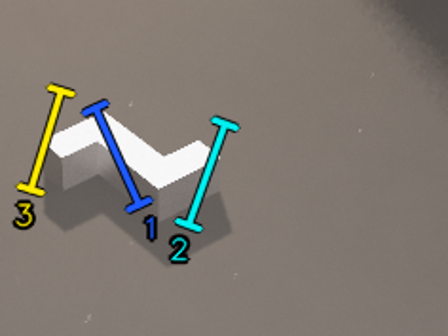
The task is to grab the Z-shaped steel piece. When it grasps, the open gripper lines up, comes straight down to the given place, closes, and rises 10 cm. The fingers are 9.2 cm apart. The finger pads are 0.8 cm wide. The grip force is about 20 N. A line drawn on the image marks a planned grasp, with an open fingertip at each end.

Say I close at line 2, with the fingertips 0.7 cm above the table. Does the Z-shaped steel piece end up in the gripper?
No.
